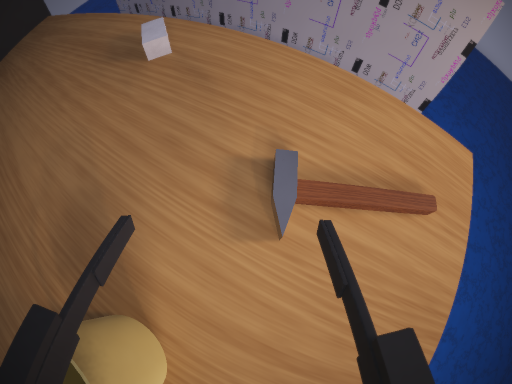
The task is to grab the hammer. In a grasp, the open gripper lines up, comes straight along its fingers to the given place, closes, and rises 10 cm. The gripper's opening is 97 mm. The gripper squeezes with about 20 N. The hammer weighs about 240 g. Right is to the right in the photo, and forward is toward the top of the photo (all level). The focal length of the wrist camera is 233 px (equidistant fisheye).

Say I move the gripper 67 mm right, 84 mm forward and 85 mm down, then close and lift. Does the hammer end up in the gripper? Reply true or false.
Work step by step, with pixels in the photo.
Open fingertips: (255, 158) and (349, 161)
Their height above the table: 8 mm
Way in: clear.
The fingers overlap it by 26 mm from their tips.
Width at the pads: 24 mm
Once gripped, the pads press on it head-on.
Weight: about 240 g
Center of mass: (295, 188)
The pads can hold that.
Answer: true

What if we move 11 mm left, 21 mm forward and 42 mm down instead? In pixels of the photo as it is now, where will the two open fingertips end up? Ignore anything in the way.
(149, 206) and (283, 208)

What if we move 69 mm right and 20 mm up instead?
(266, 215) and (442, 212)

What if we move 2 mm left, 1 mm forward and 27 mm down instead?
(150, 229) and (303, 233)

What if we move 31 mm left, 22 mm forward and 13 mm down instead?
(107, 191) and (255, 194)

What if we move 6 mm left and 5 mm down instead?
(128, 223) and (303, 228)

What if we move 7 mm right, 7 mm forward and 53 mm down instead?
(174, 229) and (305, 231)

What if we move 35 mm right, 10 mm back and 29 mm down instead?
(204, 250) and (355, 249)

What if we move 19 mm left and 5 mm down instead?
(110, 222) and (279, 229)
